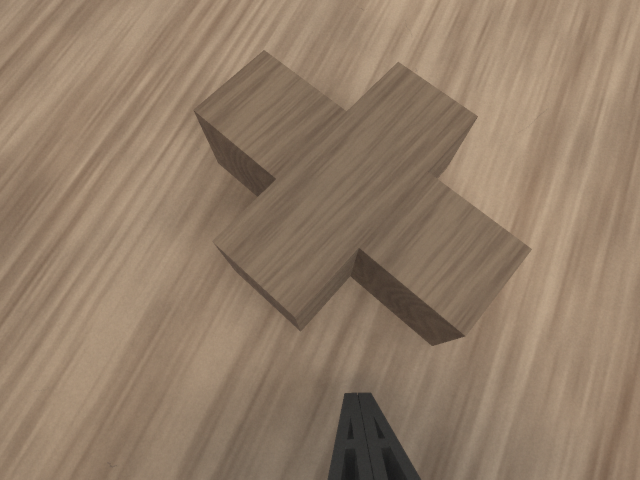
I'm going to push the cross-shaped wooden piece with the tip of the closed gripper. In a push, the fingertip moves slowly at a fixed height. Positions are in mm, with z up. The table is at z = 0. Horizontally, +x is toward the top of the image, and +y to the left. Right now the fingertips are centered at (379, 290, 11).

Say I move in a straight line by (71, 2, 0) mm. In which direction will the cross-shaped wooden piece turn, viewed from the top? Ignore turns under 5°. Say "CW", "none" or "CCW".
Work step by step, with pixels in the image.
The push goes from (357, 407) to (344, 169).
In the image, it goes mostly up.
The center of mass is at (348, 198). Projected to the push's height, it's at (347, 204).
The push's line passes through the center of mass.
Pushing up, through the center of mass, slides it with almost no turn.
Answer: none

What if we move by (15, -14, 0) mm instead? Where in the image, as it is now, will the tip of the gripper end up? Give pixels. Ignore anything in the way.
(407, 349)

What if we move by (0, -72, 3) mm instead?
(636, 408)

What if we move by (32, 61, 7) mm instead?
(135, 285)
